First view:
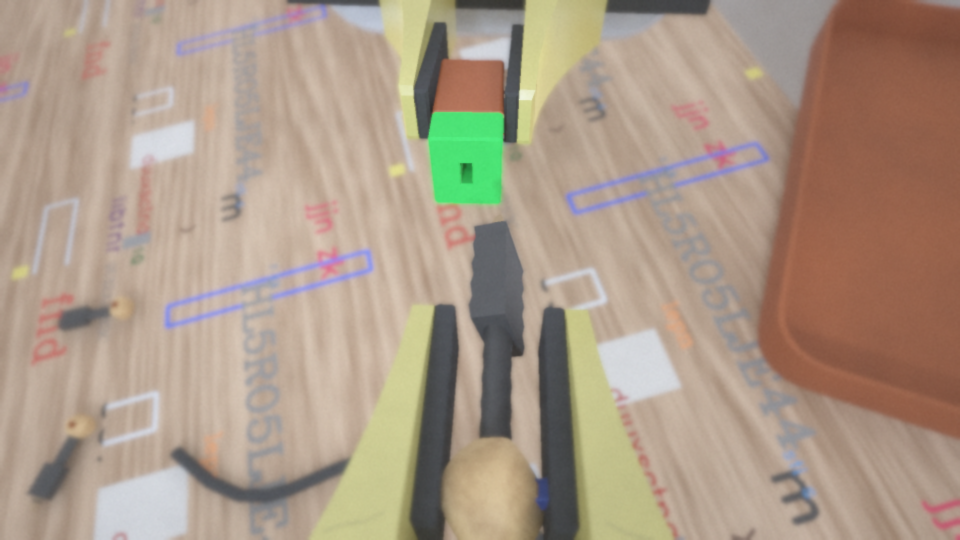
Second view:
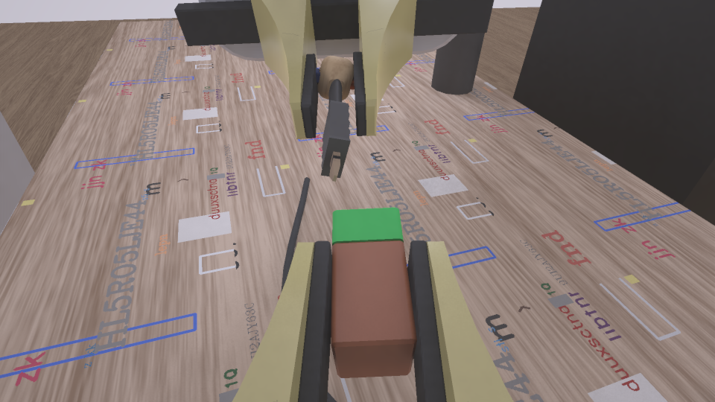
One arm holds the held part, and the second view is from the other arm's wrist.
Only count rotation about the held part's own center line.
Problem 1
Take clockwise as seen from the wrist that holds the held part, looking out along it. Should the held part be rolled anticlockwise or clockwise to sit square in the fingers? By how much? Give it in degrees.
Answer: Clockwise, 14.9 deg
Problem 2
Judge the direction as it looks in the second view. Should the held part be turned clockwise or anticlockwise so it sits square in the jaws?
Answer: Anticlockwise
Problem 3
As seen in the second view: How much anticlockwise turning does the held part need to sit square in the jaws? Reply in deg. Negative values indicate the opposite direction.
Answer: 14.9
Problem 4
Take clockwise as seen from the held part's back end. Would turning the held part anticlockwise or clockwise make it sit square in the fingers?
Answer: Clockwise
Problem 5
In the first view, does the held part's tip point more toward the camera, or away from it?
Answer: Away
